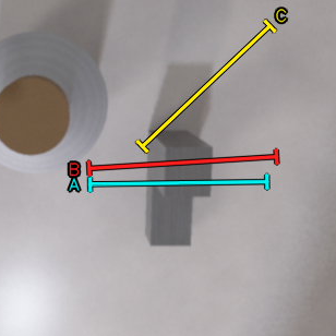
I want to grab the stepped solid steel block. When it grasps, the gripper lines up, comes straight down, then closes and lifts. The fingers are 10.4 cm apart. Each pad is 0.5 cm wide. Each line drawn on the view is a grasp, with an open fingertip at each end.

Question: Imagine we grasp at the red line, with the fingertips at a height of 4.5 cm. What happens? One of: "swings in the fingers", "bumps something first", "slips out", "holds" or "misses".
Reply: holds
